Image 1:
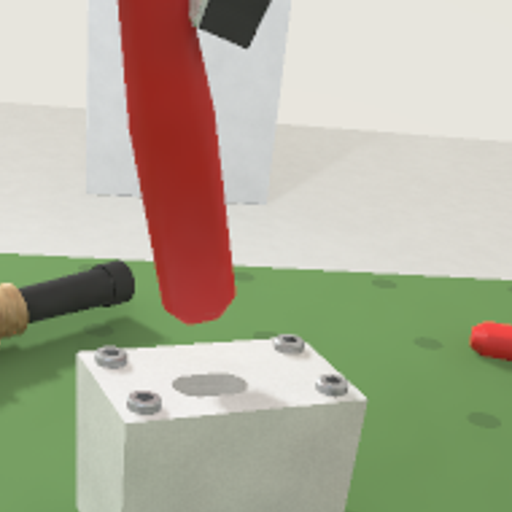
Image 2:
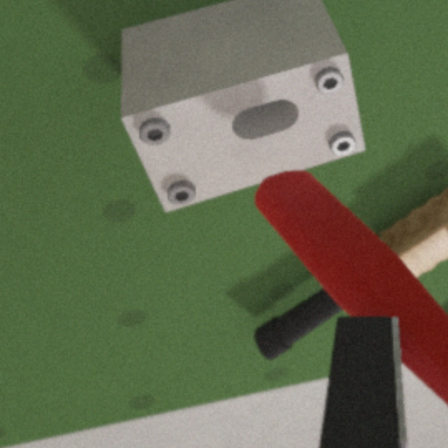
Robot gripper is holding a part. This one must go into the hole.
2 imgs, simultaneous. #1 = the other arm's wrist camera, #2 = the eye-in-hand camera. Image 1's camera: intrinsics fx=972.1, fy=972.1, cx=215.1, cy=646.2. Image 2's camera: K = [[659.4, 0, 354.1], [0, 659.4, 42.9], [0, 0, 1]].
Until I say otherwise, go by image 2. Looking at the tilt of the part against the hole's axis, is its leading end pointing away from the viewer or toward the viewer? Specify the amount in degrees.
Away, 12 degrees
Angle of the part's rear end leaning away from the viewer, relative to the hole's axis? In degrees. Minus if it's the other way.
-12
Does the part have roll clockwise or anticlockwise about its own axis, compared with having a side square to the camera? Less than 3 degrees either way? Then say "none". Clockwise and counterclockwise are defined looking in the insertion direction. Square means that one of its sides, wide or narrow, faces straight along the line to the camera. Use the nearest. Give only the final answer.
Clockwise
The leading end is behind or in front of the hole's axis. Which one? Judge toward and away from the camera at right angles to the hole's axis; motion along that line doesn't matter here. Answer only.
Behind
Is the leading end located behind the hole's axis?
Yes
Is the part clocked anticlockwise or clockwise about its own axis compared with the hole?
Clockwise
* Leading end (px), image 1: [201, 314]
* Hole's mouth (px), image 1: [210, 384]
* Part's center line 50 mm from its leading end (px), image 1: [161, 51]
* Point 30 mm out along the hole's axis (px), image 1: [226, 228]
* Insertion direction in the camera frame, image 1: [-0.10, 0.76, 0.64]
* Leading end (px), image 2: [277, 183]
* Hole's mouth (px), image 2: [265, 119]
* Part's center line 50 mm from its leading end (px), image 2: [402, 315]
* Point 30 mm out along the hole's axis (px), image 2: [291, 216]
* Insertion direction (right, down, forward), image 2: [-0.28, -0.54, 0.80]
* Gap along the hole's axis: 9.9 mm
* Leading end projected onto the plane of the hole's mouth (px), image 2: [269, 154]
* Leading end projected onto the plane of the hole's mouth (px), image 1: [197, 361]
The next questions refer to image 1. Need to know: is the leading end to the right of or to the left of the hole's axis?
Left
